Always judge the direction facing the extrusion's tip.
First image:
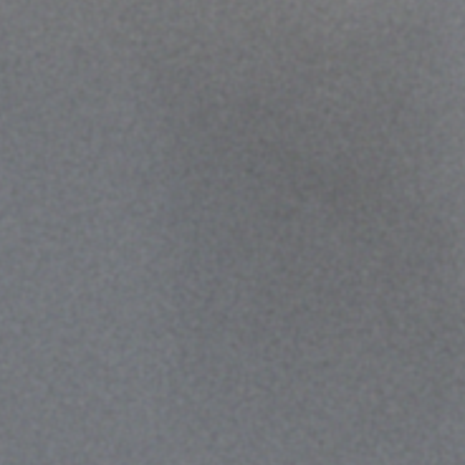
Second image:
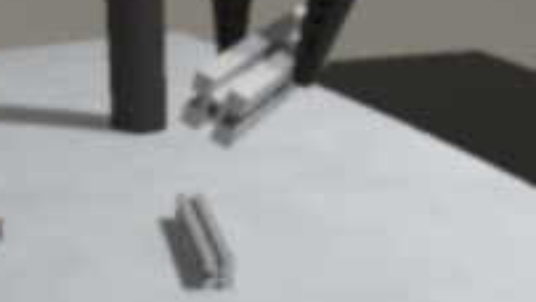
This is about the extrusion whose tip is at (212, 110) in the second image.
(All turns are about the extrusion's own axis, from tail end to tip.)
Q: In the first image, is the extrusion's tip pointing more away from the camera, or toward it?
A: Away
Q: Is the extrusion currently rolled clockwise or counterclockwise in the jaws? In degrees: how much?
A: 23° clockwise
